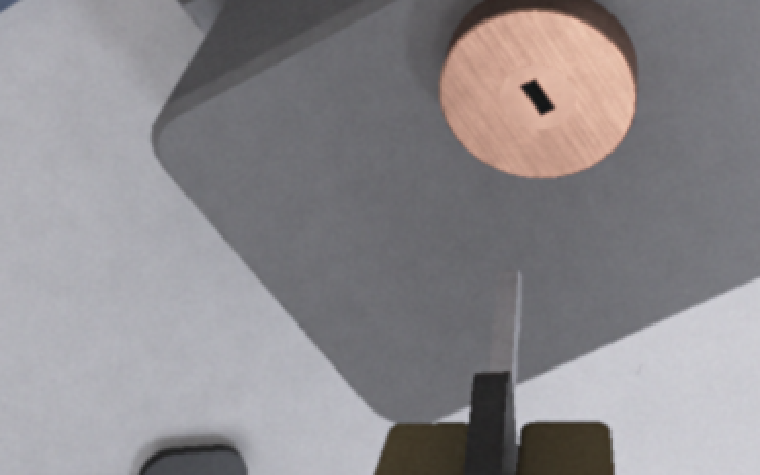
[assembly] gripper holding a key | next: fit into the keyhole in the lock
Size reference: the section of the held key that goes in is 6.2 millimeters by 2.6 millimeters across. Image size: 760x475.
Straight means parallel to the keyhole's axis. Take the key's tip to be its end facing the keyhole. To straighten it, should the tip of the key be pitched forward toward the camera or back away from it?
The tip should be pitched forward toward the camera.

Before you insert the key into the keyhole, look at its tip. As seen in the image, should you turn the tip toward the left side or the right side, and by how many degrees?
The right side, 3 degrees

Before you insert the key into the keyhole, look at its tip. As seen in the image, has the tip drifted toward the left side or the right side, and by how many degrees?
The left side, 3 degrees

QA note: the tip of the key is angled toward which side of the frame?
Left

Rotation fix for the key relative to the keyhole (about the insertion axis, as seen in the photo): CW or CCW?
CCW

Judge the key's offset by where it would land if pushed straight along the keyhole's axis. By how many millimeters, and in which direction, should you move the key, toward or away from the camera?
2.4 mm away from the camera

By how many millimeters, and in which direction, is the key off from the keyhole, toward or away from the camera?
2.4 mm toward the camera

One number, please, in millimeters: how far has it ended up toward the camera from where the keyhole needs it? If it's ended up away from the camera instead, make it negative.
+2.4 mm
